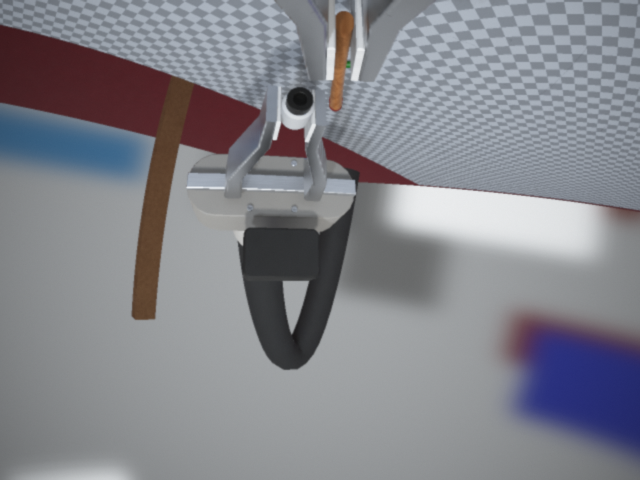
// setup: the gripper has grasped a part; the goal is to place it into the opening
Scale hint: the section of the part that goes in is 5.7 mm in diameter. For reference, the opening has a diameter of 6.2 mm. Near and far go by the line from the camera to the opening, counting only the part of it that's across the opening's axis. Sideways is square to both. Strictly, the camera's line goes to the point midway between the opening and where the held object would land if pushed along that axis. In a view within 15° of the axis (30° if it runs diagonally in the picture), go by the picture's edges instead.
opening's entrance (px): (300, 98)
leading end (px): (335, 105)
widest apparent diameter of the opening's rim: 14 px
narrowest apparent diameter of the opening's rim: 13 px
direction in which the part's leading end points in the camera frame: [0.00, -0.01, 1.00]
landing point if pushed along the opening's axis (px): (334, 107)
